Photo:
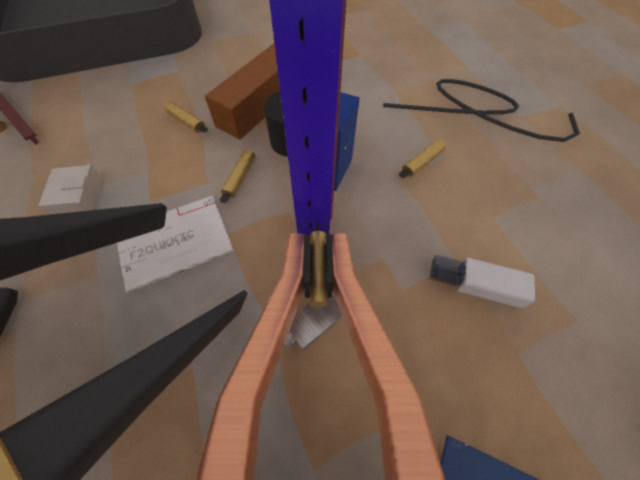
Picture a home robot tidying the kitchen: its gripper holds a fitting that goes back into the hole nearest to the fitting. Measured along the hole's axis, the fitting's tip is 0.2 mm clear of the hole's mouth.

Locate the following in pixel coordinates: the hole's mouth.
(310, 225)
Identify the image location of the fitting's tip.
(317, 223)
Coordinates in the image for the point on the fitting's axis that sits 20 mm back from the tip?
(318, 260)
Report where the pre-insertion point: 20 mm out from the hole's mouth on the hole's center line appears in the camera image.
(310, 261)
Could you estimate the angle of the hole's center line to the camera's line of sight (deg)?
58°
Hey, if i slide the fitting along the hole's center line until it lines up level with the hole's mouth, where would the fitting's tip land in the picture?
(317, 223)
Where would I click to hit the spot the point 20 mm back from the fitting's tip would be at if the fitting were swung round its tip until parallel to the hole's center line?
(317, 260)
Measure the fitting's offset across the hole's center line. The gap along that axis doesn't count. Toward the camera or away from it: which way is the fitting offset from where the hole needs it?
Toward
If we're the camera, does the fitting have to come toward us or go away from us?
away from us
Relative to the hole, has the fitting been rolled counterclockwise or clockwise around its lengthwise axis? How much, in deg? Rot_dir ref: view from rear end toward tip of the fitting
Can't tell exactly from this view: probably between 37° clockwise and 5° counterclockwise. A closer look or another angle would help.
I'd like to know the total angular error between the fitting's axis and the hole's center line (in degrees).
0°
